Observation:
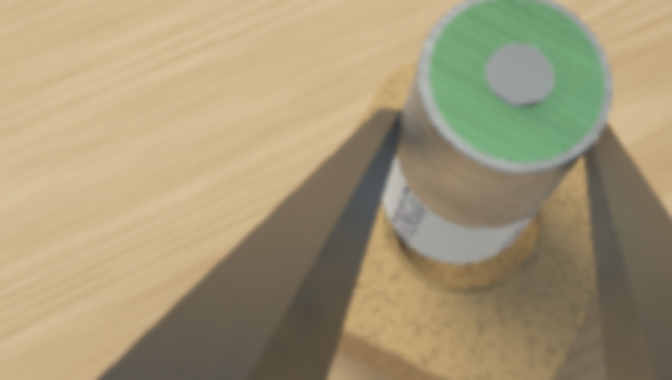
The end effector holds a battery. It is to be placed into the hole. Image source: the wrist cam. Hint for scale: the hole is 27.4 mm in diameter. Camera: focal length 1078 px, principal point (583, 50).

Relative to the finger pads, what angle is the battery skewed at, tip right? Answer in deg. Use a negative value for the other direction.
-10
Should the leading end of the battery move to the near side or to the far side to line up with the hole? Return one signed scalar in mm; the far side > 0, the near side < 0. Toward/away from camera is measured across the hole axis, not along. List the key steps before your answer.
Tip at (458, 188), hole at (467, 211)
Gap along the axis ≈ 14.6 mm
Pushed straight in, it lands at (460, 212)
Its miss has a component of 0.3 px to the near side
Scale that way ≈ 5.28 px/mm
Offset = 0.3 / 5.28 = 0.1 mm
Answer: 0.1
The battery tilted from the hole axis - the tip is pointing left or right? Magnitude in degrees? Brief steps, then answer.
Tip at (458, 188)
50 mm back along its center line: (518, 76)
If it were straight, that would be at (449, 72)
The difference has a component of 68.6 px right
At about 7.72 px/mm, that's 68.6 / 7.72 = 8.9 mm
Its top leans asin(8.9 / 50) = 10° that way, so its tip points left
Answer: left, 10 degrees
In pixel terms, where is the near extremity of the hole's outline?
(472, 285)
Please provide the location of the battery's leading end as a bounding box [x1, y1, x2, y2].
[382, 118, 532, 263]
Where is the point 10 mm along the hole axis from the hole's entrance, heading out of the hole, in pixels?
(466, 195)
